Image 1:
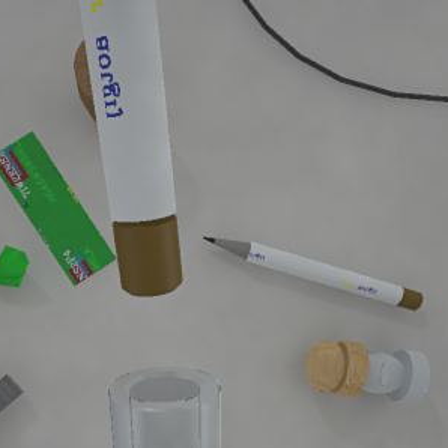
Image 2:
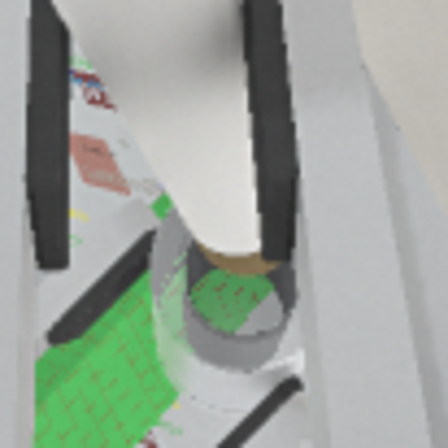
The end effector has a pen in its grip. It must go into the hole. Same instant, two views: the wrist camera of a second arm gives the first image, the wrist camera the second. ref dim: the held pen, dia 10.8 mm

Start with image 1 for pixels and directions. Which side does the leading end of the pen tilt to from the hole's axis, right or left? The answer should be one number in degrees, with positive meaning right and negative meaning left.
4.3

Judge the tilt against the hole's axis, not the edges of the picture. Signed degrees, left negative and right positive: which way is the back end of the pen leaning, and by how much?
-4.3°

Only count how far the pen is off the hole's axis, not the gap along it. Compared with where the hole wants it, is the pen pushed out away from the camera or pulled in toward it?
Pushed out

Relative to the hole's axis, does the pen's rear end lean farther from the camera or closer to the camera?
closer

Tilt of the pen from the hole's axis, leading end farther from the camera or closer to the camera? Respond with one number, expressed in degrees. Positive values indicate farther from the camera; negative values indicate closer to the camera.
5.4
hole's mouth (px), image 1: [164, 385]
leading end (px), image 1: [152, 288]
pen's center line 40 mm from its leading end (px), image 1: [120, 23]
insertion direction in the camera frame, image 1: [0.03, 0.94, 0.34]
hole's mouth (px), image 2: [243, 269]
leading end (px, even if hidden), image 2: [247, 221]
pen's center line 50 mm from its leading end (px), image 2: [191, 91]
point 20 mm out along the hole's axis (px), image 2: [250, 234]
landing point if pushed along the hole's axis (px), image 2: [241, 253]
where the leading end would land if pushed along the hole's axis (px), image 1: [156, 384]

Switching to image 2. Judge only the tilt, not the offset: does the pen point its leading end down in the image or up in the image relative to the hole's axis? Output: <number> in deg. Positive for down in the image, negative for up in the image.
-0.3

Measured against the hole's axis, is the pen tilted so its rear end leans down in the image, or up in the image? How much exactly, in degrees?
down, 0.3 degrees

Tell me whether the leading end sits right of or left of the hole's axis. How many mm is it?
0 mm
